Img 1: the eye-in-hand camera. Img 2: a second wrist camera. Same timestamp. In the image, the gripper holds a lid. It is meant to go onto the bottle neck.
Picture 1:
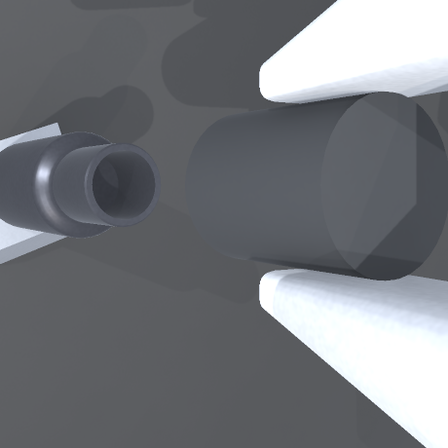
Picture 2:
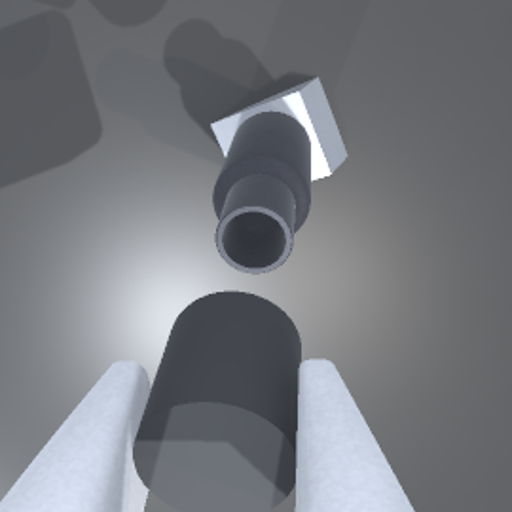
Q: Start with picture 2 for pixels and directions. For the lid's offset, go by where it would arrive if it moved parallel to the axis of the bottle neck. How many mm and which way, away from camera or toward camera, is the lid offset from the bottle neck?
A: 0.8 mm toward the camera.
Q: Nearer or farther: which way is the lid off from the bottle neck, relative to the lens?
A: Nearer
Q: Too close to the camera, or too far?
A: Too close.
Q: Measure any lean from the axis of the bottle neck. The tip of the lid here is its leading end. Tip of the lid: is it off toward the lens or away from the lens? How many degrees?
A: Away from the lens, 2°
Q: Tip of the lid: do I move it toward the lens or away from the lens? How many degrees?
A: Toward the lens, 2°
